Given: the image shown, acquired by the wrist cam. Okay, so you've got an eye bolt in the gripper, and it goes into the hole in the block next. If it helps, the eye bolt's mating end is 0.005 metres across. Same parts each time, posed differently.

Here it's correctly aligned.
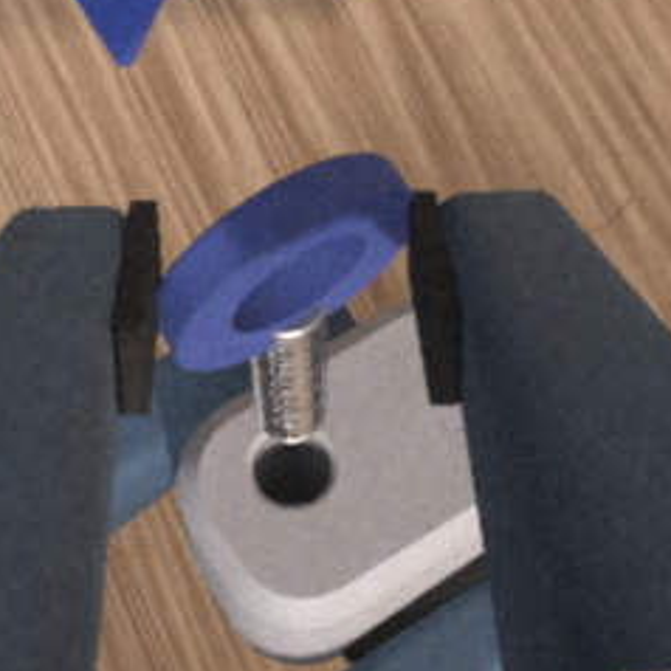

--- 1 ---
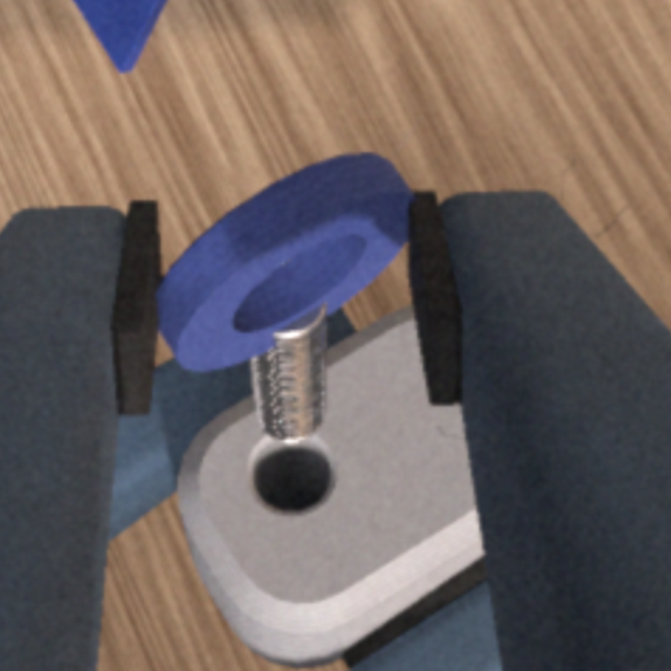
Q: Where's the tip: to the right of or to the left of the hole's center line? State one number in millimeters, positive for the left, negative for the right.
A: 0.0

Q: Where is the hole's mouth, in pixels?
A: (291, 472)

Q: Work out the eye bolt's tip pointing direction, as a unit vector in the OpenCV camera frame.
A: [0.02, 0.35, 0.94]
